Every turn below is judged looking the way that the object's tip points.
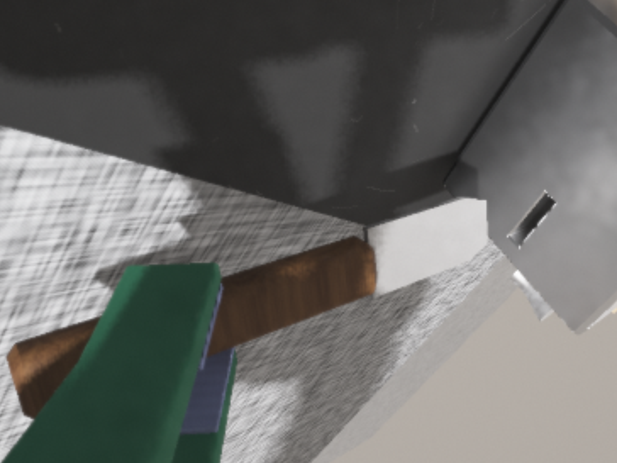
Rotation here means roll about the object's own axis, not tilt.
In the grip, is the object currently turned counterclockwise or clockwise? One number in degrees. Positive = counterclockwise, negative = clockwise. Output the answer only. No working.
14.8
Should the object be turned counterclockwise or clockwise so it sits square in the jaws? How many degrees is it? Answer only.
clockwise, 14.8°
